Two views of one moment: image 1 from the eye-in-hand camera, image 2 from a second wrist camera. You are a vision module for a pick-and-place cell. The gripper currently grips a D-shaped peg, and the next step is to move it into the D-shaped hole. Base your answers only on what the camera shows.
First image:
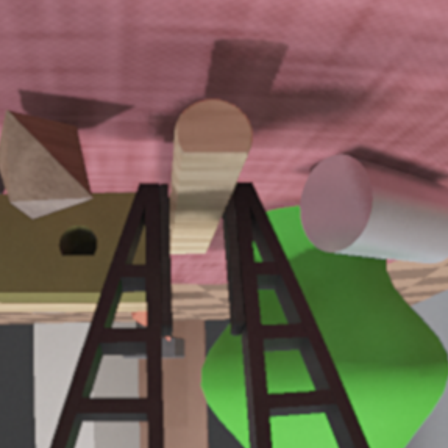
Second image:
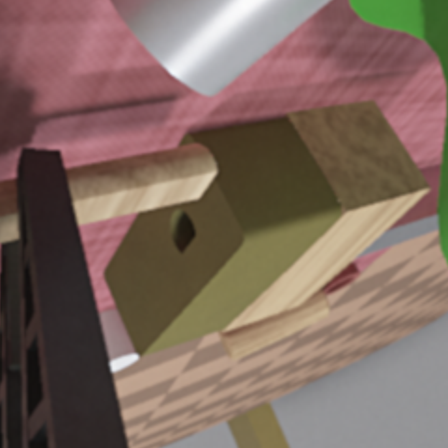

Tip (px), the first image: [187, 241]
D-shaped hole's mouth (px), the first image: [78, 244]
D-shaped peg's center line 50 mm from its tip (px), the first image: [199, 193]
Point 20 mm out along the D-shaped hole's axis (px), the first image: [68, 230]
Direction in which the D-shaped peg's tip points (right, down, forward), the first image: [-0.06, 0.22, 0.97]
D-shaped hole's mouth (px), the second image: [183, 233]
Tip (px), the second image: [201, 171]
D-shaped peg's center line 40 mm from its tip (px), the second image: [26, 208]
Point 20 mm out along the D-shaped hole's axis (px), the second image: [115, 250]
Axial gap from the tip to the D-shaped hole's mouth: 10.7 mm
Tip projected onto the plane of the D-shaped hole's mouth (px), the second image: [241, 163]
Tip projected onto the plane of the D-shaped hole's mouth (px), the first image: [186, 248]

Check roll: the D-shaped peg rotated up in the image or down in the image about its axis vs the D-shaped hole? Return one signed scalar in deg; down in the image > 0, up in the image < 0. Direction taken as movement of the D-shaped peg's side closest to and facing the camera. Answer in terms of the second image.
0

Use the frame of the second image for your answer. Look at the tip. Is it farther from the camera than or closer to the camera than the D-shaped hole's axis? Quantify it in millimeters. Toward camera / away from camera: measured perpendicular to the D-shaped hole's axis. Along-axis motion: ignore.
Closer, 30.9 mm

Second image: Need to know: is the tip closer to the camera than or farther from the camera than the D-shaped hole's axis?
Closer

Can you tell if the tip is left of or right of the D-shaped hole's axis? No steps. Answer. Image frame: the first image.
Right

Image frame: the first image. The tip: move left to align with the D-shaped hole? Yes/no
Yes
